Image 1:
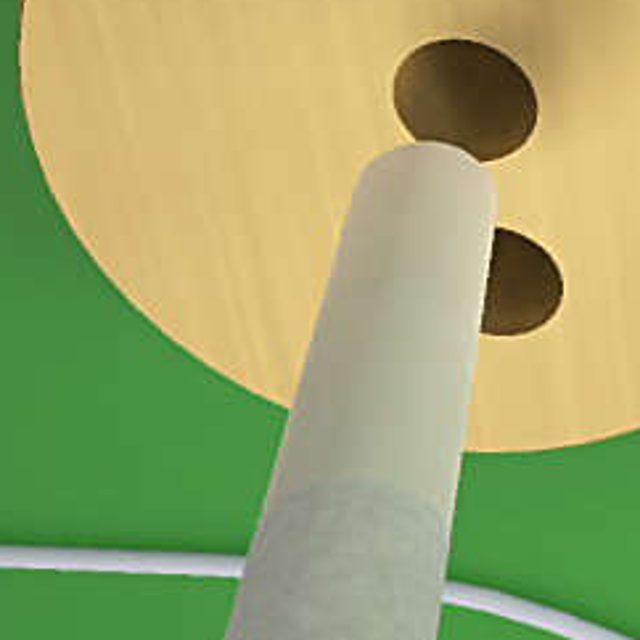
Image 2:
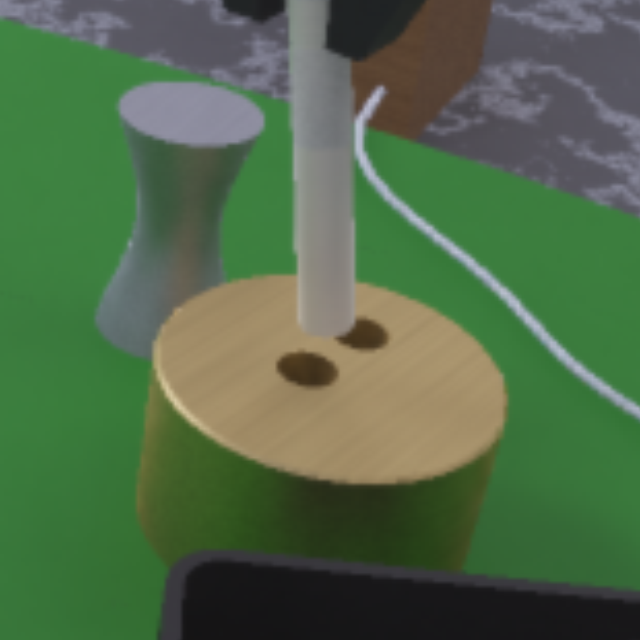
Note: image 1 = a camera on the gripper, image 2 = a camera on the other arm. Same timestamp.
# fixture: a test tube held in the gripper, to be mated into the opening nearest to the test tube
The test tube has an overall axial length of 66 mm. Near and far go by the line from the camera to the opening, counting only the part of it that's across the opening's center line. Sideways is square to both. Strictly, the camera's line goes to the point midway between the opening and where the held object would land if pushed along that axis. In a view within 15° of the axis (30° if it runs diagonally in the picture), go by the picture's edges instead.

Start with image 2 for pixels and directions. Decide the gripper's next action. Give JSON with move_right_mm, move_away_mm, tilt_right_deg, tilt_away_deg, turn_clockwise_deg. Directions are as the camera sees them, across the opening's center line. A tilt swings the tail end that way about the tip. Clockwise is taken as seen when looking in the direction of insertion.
{"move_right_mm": -1.8, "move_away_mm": -2.0, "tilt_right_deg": 10, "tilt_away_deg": -6, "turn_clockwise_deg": 0}

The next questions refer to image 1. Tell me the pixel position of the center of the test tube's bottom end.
[427, 193]

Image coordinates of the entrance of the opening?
[465, 101]

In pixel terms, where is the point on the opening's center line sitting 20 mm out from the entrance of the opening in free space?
[364, 272]

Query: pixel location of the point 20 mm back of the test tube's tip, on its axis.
[386, 387]

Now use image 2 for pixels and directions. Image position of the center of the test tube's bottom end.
[326, 326]

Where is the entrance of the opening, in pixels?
[307, 369]

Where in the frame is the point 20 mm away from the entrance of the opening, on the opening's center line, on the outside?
[326, 267]

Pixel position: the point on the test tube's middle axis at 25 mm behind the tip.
[323, 184]

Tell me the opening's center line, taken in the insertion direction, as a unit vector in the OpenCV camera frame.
[-0.06, 0.80, 0.60]

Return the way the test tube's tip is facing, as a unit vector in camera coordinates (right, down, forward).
[0.09, 0.87, 0.48]

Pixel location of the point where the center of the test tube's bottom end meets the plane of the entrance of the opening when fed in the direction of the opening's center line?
[319, 364]

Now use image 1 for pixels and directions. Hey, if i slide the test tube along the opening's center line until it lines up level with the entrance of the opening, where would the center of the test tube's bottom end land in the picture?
[462, 132]
